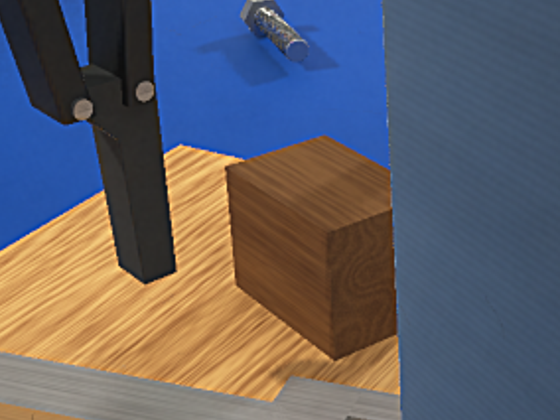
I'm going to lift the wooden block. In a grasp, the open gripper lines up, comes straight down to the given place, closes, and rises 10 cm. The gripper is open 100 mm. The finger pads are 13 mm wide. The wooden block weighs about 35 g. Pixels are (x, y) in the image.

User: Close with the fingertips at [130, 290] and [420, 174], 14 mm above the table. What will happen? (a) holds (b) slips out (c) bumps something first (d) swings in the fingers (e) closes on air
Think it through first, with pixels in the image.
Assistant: Way in: clear.
The fingers overlap it by 23 mm from their tips.
Width at the pads: 32 mm
Once gripped, the pads press on it head-on.
Weight: about 35 g
Center of mass: [329, 241], 22 mm horizontally from the middle of where it's gripped
The pads can hold that.
Answer: a
